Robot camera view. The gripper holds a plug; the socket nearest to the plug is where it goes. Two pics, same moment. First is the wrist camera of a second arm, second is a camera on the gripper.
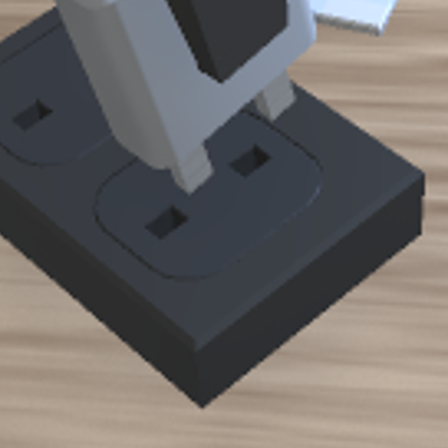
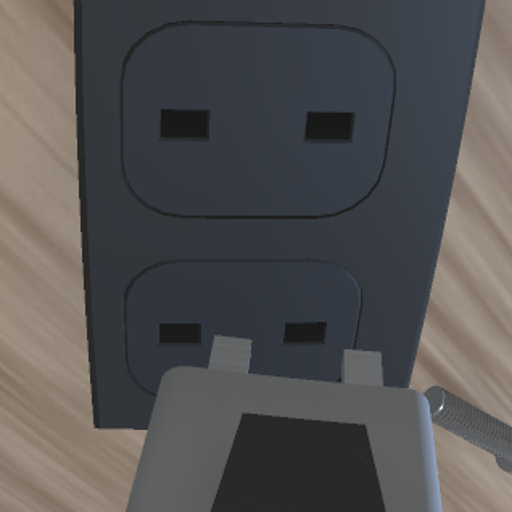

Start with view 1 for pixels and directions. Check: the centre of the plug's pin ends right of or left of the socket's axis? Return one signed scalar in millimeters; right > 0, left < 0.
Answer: 6
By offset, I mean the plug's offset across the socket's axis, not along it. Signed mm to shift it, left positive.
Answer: 6 mm
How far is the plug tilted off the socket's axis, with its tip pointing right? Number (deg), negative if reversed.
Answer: 10
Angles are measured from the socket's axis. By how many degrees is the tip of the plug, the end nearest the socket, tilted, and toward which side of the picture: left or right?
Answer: 10° to the right
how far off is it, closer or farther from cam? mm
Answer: farther, 6 mm
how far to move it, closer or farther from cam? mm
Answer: closer, 6 mm
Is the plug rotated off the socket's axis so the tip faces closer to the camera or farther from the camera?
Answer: Farther
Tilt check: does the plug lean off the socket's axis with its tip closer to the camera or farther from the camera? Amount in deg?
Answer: Farther, 3°
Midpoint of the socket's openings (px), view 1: [207, 191]
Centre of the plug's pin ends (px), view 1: [236, 143]
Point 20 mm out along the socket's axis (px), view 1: [200, 116]
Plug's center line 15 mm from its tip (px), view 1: [218, 91]
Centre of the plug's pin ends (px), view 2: [296, 351]
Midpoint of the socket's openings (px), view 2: [241, 334]
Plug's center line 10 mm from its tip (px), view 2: [294, 389]
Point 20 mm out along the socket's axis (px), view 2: [251, 417]
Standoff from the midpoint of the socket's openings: 6 mm
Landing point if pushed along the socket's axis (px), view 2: [292, 330]
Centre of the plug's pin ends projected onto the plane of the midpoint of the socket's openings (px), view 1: [238, 164]
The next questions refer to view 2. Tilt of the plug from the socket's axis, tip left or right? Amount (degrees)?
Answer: Right, 9°
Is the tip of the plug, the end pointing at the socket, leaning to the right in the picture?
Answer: Yes
